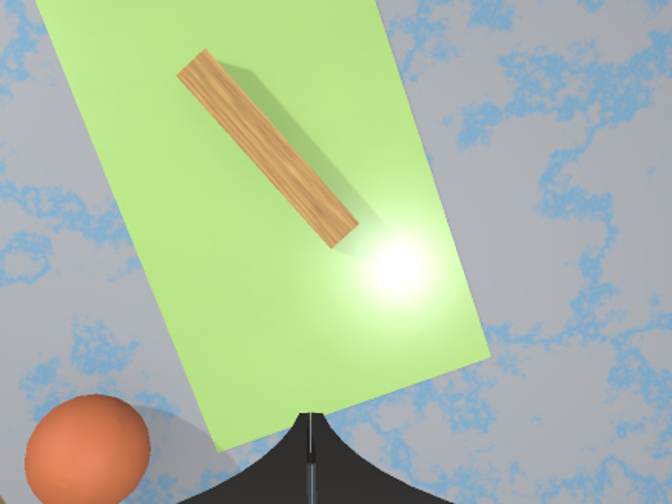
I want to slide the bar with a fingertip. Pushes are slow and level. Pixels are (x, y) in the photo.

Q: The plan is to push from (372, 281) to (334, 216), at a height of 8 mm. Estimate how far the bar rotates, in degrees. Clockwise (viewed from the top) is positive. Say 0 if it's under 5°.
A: 0
